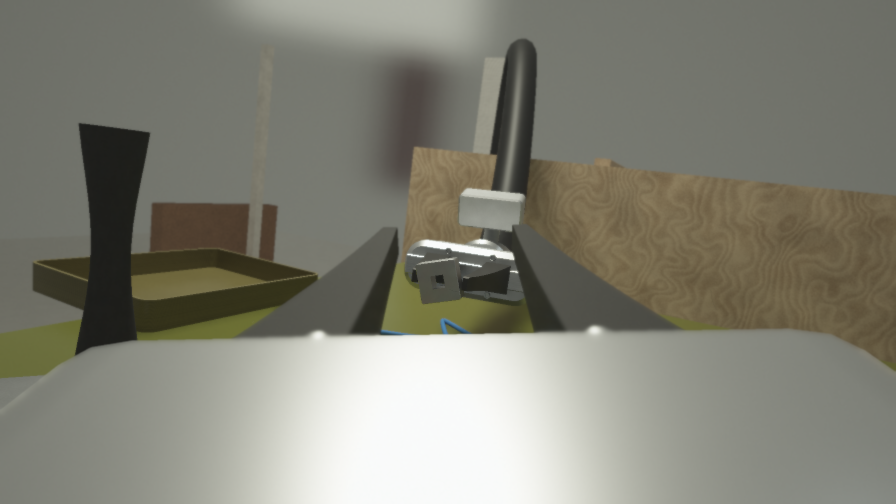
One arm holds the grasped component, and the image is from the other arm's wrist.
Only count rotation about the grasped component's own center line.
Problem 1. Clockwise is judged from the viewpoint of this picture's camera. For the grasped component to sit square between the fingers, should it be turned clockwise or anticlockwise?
Clockwise
